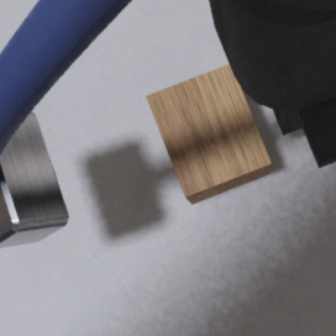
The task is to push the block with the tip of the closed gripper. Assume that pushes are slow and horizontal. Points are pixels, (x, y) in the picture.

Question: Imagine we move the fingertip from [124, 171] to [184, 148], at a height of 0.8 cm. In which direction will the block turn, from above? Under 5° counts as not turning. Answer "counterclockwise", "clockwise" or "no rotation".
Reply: no rotation
